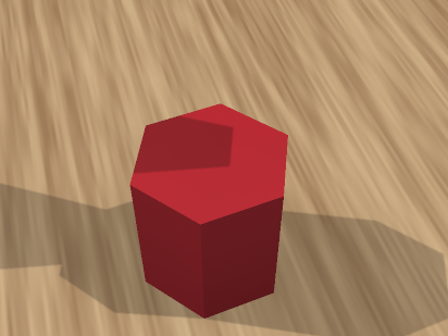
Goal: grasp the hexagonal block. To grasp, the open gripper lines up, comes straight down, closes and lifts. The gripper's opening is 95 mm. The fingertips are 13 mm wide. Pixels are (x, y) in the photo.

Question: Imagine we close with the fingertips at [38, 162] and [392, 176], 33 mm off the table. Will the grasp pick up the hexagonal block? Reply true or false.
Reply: true
